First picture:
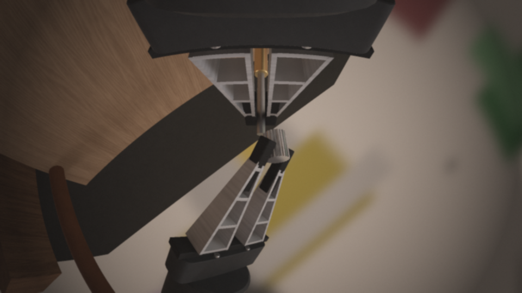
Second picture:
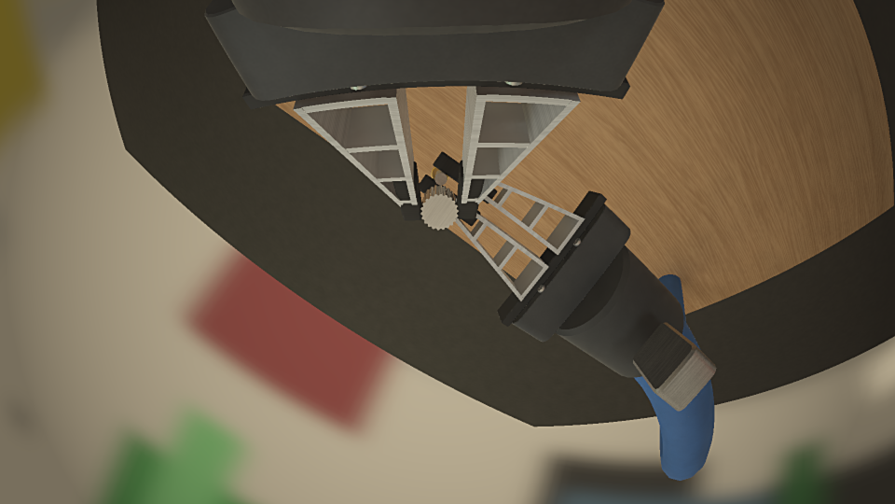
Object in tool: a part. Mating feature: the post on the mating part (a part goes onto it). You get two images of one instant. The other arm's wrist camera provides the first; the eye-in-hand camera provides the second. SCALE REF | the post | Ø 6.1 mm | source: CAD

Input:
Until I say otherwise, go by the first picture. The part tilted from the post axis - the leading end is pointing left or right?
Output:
Left

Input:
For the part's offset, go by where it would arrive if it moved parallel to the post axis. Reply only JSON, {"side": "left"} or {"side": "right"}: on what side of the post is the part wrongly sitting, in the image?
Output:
{"side": "right"}

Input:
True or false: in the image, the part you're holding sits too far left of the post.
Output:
False

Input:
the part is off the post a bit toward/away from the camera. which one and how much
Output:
toward, 5.1 mm

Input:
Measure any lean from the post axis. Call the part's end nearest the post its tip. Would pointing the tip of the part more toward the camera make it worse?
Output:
No

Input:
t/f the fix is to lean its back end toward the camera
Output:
false

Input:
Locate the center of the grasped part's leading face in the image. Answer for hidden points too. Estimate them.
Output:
[274, 133]

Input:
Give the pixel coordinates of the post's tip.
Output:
[260, 134]

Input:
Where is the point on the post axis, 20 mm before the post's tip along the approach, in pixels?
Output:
[260, 160]

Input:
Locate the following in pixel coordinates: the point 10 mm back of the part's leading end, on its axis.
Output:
[276, 146]

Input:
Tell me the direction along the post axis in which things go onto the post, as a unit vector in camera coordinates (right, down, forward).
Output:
[0.00, -0.96, 0.29]

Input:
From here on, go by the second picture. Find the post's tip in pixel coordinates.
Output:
[441, 179]

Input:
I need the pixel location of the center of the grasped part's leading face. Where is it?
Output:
[439, 201]

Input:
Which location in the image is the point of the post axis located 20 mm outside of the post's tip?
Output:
[441, 181]

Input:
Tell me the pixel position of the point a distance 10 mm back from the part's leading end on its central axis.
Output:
[439, 206]

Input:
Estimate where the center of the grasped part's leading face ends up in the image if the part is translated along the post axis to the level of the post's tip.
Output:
[439, 200]

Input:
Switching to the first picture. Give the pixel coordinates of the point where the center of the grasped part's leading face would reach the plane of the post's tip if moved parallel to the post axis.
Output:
[274, 131]
